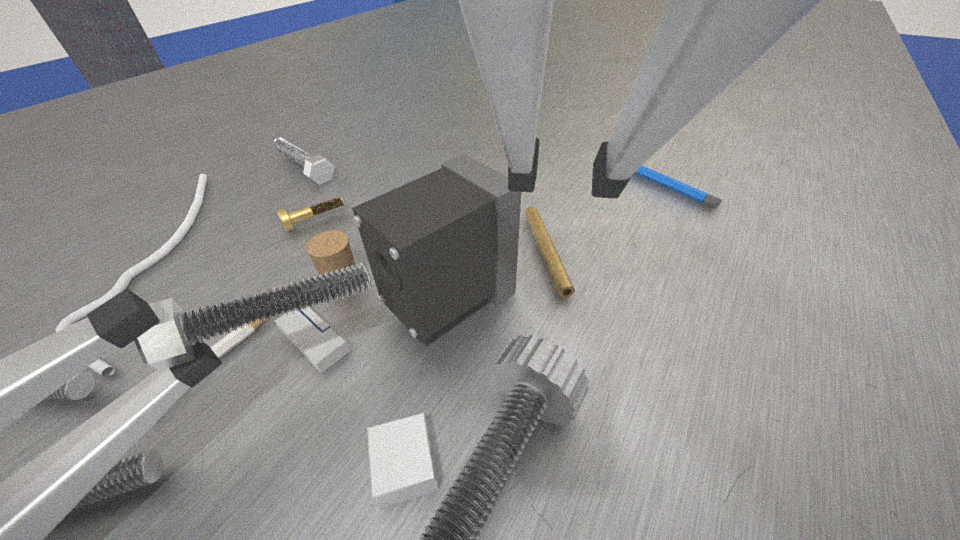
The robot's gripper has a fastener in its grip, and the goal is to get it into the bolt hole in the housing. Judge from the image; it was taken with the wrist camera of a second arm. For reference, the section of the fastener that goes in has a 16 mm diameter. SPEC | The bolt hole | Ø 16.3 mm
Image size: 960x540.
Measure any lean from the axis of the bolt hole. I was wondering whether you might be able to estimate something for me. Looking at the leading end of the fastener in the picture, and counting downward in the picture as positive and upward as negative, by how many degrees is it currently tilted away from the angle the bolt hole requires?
+13°
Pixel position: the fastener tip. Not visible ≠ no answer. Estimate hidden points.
[366, 276]
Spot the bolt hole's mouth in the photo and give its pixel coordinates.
[384, 268]
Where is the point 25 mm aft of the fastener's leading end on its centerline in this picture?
[318, 290]
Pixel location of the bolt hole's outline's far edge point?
[381, 270]
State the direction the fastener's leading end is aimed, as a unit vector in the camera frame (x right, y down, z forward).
[0.83, -0.27, 0.49]
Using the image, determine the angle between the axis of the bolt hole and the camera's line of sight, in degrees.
74°
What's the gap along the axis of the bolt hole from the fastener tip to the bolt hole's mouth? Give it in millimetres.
11.0 mm
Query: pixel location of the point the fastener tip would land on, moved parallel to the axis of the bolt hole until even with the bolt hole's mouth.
[383, 266]
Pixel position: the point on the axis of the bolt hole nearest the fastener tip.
[367, 277]
